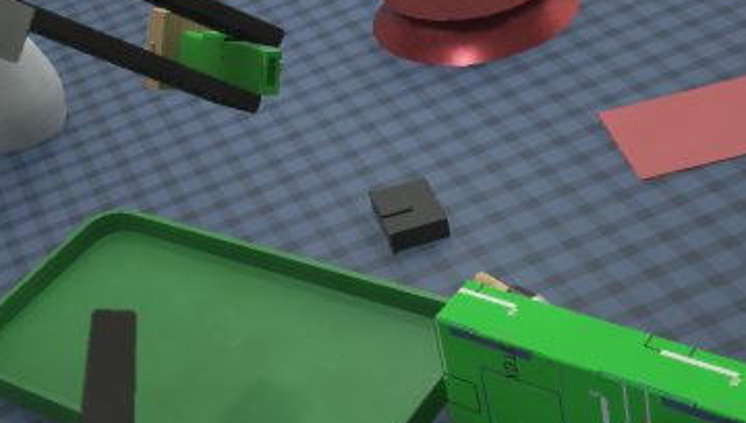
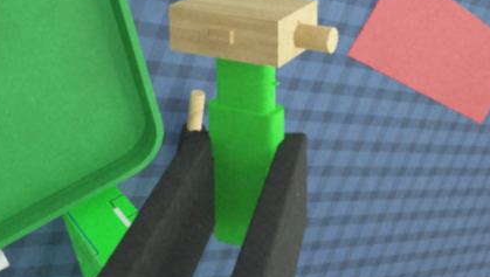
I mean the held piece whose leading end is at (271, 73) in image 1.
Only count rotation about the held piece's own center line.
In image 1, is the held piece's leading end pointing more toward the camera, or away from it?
toward
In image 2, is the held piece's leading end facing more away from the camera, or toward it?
away
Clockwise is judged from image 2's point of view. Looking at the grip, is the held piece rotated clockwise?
yes
